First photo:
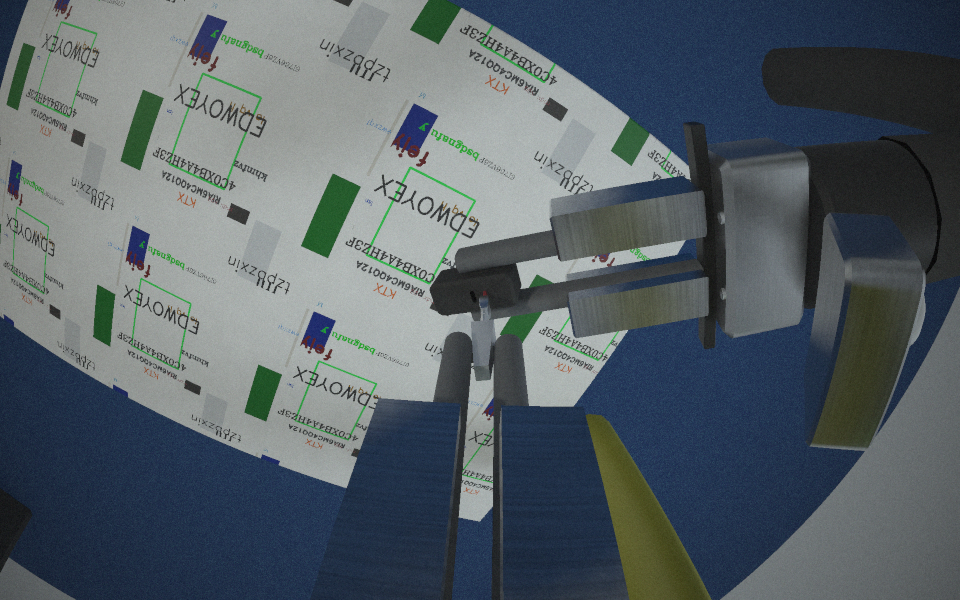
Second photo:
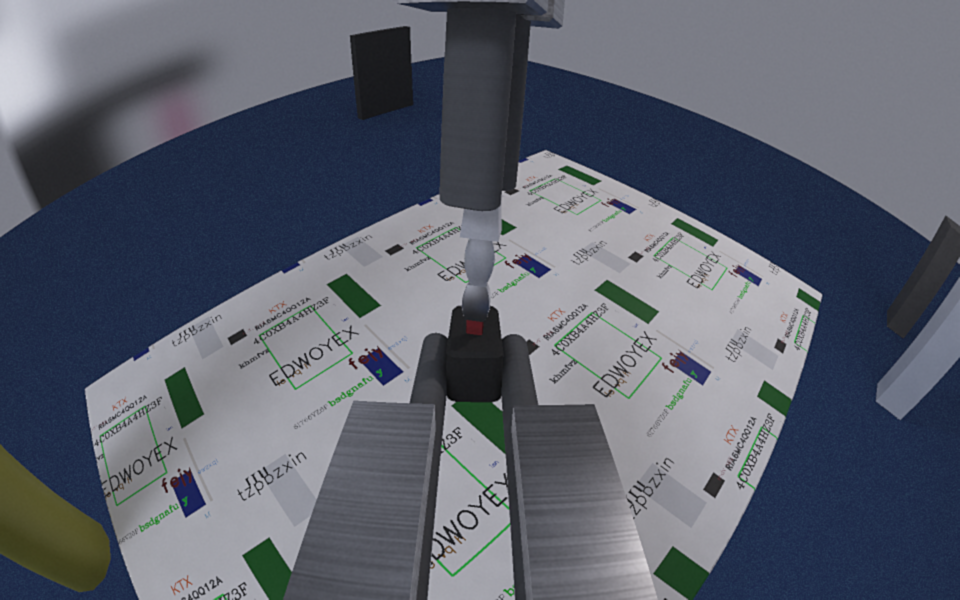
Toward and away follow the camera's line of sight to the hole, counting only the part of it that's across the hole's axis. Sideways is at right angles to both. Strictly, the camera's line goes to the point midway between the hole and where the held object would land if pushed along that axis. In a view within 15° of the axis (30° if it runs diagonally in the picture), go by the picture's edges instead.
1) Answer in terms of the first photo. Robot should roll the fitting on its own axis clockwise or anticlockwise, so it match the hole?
anticlockwise
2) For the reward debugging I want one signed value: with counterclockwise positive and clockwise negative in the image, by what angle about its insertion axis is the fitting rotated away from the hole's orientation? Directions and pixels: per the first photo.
-8°
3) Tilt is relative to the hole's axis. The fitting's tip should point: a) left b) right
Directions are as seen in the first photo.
b
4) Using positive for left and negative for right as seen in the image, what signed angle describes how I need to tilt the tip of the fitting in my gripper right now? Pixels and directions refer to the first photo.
-8°
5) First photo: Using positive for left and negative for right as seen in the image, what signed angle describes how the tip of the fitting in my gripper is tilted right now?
8°
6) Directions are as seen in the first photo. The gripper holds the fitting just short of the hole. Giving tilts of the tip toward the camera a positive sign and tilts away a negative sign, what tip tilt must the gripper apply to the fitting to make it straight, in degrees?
+9°
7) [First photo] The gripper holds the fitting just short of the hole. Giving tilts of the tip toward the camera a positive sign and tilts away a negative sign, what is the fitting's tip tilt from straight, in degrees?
-9°
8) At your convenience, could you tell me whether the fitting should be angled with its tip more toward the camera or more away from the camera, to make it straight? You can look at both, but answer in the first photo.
Toward
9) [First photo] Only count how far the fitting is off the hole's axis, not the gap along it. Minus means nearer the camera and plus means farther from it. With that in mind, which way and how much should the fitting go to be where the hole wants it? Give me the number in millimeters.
+3.2 mm
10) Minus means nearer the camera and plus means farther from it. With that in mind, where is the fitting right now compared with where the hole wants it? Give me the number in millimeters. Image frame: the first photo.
-3.2 mm
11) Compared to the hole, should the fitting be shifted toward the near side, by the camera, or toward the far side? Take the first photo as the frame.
Toward the far side, 3.2 mm.
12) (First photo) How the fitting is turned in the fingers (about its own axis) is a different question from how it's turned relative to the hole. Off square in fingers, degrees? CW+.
-9°
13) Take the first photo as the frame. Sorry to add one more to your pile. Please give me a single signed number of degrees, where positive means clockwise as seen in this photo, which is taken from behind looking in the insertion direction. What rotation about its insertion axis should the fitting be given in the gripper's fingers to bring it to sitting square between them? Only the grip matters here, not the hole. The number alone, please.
9
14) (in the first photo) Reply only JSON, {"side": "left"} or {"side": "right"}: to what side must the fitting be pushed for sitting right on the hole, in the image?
{"side": "left"}
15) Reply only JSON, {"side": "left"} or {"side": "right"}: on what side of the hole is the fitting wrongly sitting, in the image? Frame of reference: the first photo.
{"side": "right"}
